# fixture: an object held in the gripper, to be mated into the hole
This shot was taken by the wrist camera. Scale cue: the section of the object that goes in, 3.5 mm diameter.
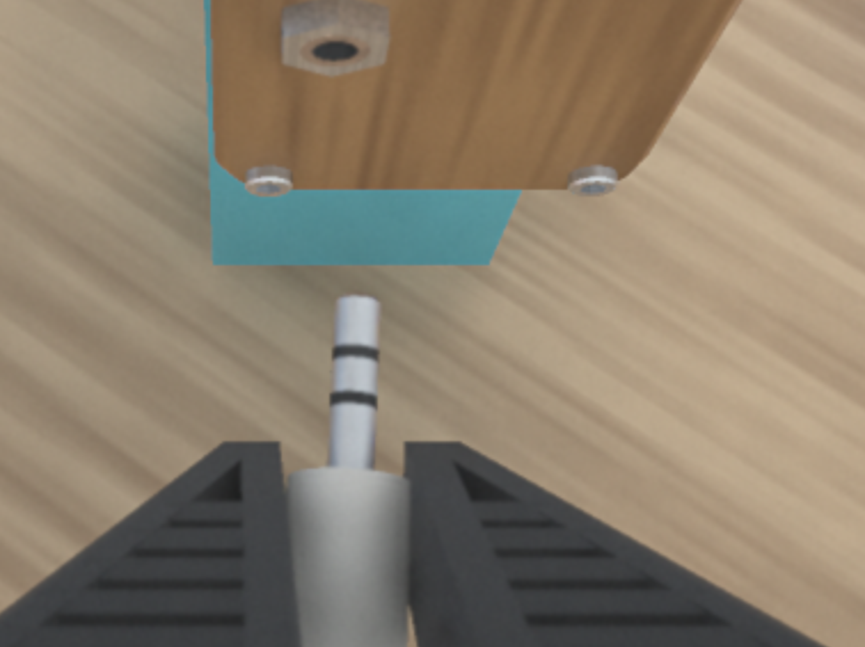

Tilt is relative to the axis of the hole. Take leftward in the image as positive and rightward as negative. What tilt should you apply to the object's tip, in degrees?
4°
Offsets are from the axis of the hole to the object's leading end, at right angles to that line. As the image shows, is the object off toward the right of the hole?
Yes
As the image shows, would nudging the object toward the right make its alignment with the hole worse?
Yes
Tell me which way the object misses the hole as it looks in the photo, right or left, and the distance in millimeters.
Right, 1.2 millimeters
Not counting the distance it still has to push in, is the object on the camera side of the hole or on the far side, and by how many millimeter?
On the camera side, 0.7 mm.
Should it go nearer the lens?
No
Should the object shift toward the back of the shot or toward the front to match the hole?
Toward the back
